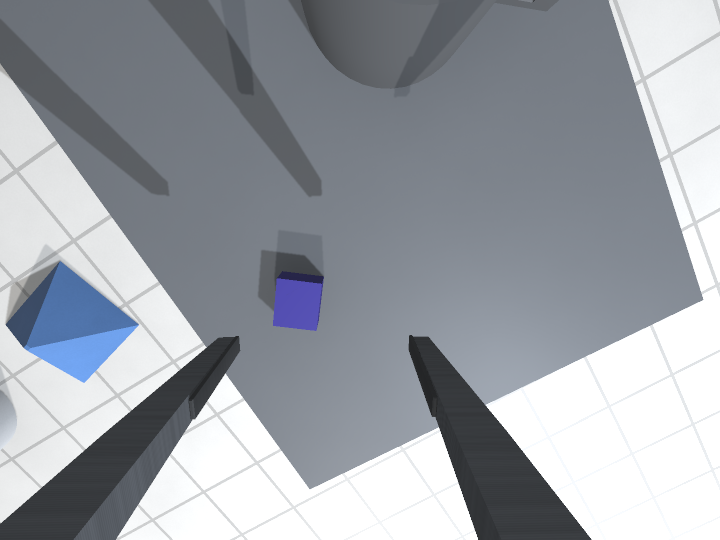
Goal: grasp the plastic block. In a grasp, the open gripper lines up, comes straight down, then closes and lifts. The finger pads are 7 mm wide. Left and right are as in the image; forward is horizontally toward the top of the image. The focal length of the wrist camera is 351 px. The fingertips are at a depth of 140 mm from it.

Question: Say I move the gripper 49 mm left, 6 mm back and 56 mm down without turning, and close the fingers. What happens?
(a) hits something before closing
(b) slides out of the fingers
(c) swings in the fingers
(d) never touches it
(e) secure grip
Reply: a

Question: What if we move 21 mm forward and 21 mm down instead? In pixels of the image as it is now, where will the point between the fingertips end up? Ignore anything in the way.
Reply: [327, 277]

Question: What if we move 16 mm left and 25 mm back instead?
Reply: [286, 398]
